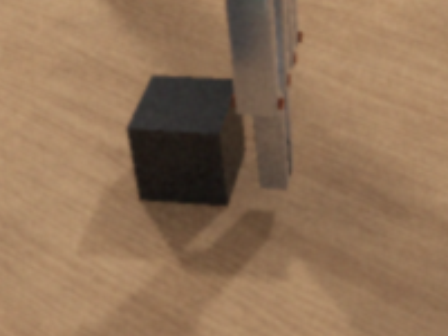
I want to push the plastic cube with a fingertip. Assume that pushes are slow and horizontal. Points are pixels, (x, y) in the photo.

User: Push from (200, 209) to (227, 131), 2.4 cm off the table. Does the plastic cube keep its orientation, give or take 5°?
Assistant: No.

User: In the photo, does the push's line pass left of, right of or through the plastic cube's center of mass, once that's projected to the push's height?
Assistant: Right of it

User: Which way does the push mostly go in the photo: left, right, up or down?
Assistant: up
